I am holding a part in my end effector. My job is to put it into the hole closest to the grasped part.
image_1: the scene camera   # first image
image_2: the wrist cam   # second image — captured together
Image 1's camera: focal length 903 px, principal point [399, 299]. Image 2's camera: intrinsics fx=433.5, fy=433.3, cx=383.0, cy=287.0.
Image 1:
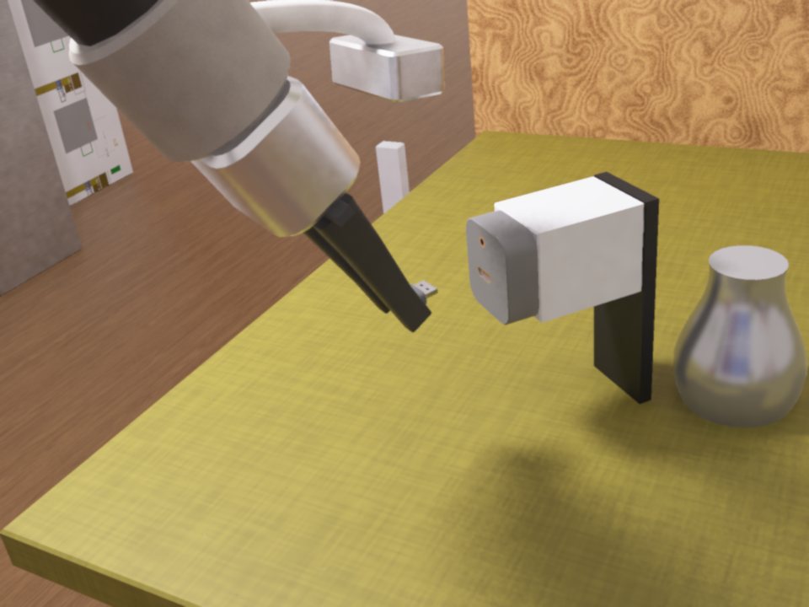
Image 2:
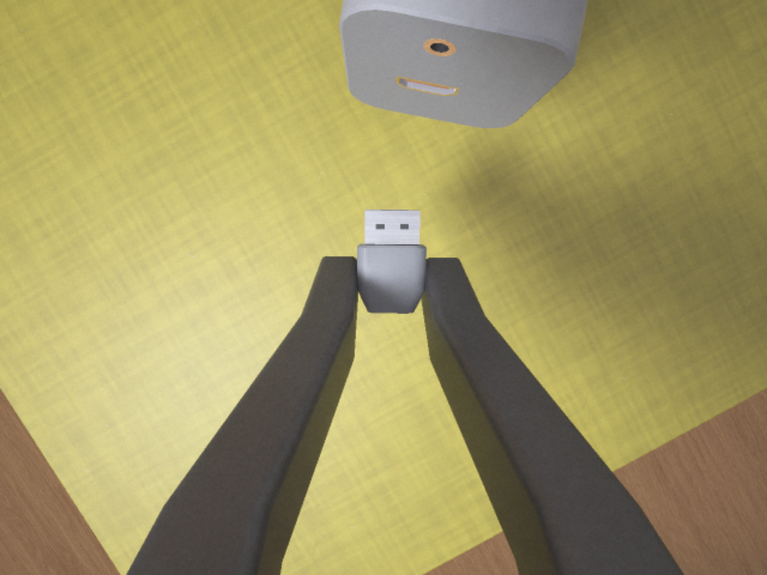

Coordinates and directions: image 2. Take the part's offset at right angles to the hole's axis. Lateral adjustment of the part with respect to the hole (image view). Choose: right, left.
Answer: Right

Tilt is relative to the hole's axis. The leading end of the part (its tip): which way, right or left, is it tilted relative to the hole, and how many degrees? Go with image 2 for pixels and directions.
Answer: Left, 9°

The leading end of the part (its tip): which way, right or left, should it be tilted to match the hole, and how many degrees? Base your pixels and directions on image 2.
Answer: Right, 9°

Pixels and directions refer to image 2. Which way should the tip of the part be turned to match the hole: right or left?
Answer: Right

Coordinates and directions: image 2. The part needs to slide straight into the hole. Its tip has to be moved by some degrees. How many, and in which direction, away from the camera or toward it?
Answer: 5 degrees, away from the camera.
